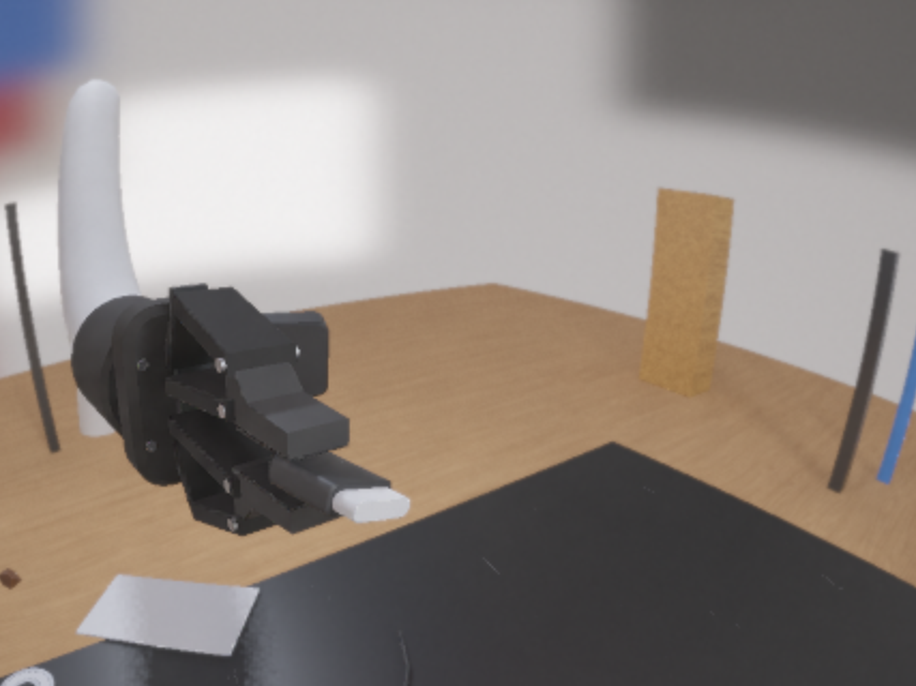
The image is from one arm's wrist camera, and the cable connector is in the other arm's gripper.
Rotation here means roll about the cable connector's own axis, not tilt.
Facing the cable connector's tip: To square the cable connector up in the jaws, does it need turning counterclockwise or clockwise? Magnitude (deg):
Counterclockwise, 15 deg
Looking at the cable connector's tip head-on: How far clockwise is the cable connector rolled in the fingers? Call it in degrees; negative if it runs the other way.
+15
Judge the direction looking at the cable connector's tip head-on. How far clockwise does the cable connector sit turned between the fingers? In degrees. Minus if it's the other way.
+15
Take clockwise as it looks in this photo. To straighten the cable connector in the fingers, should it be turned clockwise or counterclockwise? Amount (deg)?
Counterclockwise, 15 deg
